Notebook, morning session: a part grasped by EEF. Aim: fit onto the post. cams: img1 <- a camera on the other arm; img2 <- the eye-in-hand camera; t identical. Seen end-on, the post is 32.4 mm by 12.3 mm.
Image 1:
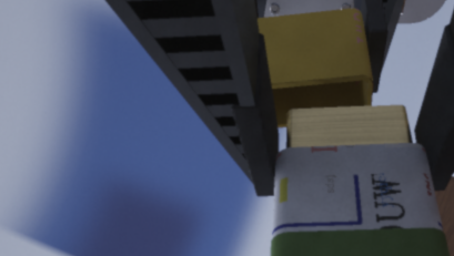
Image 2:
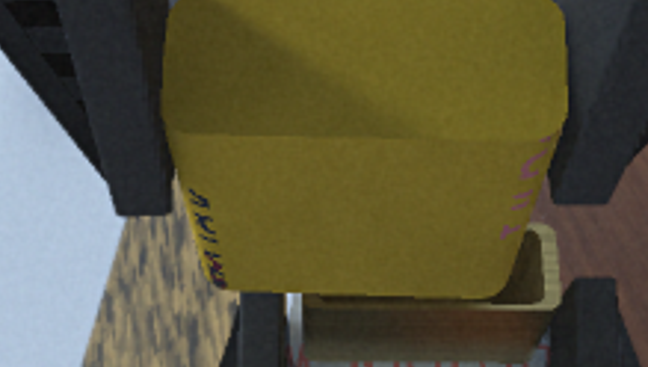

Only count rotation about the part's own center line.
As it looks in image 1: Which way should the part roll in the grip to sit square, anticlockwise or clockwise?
clockwise

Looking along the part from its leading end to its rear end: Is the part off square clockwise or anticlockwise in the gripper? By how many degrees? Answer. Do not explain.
anticlockwise, 4.6°

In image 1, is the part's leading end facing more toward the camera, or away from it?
toward

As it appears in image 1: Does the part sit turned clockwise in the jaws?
no
